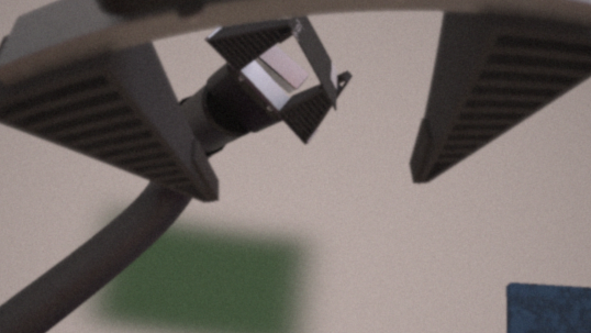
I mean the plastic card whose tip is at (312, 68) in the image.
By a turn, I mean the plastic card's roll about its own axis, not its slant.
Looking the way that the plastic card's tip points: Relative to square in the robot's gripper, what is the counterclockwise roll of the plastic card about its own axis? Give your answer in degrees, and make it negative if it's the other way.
12
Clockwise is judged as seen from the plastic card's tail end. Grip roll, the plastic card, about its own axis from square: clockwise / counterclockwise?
Counterclockwise
